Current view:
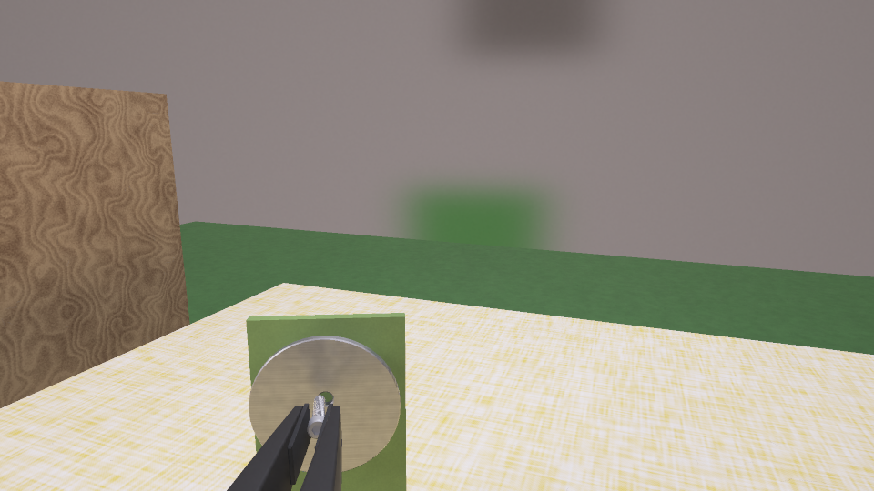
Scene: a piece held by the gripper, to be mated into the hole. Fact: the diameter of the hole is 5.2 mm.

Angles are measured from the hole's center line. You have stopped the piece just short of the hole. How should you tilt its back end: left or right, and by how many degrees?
Left, 4°
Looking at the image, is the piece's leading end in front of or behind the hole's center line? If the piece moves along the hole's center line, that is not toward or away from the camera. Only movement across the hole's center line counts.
in front
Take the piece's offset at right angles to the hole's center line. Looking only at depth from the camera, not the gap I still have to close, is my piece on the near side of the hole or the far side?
It's on the near side.
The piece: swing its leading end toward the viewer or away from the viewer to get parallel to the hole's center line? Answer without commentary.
toward
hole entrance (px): (325, 399)
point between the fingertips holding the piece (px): (320, 420)
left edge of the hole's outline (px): (318, 397)
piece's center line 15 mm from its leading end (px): (318, 418)
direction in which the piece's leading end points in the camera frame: [-0.19, -0.10, 0.98]
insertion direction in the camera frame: [-0.09, -0.22, 0.97]
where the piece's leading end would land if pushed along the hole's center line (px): (321, 393)
